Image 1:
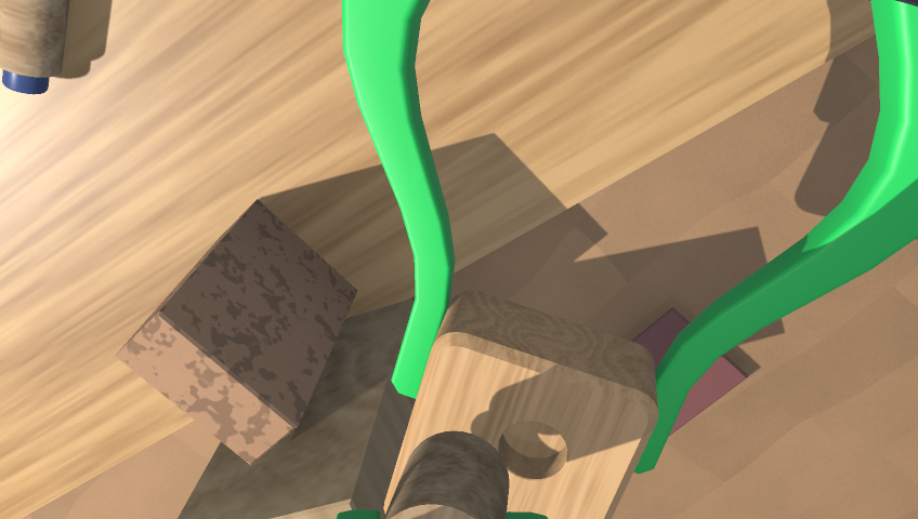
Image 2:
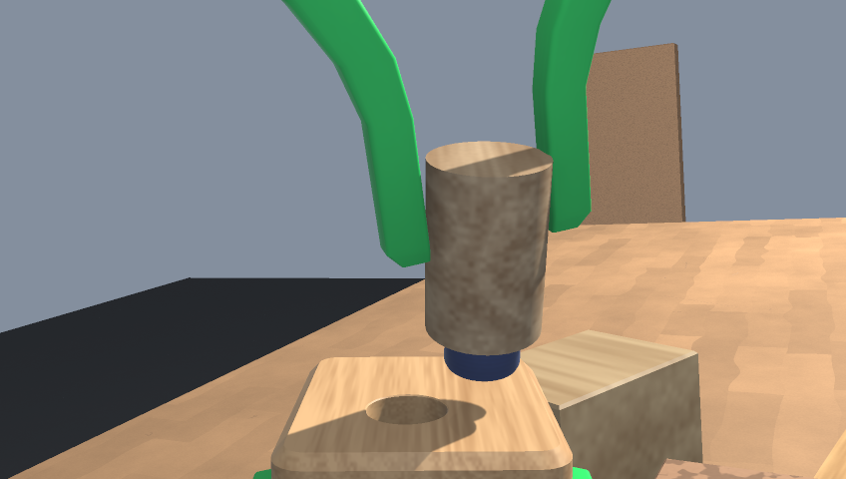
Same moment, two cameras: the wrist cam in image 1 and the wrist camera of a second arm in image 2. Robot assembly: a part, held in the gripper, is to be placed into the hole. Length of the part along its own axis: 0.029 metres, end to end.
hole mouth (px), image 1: (532, 451)

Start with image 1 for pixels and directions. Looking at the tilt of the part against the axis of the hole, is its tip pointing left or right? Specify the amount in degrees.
left, 1 degree

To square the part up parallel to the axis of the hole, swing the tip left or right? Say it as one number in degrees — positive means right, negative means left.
+1
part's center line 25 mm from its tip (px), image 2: (487, 186)
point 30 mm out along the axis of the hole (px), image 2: (405, 182)
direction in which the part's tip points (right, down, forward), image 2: [0.00, 0.92, 0.38]

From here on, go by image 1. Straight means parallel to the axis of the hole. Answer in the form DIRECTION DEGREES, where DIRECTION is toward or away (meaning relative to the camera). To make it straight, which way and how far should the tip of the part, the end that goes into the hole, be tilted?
toward 14

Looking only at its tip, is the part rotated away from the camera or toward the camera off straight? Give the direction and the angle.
Away from the camera, 14°
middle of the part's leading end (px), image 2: (481, 361)
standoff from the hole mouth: 5.6 mm
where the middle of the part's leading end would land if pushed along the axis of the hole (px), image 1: (466, 443)
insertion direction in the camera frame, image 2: [0.00, 0.99, 0.14]
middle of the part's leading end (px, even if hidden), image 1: (460, 465)

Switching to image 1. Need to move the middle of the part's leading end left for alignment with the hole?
no
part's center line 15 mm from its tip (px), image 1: (448, 511)
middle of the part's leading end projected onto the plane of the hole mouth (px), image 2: (481, 401)
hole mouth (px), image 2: (406, 408)
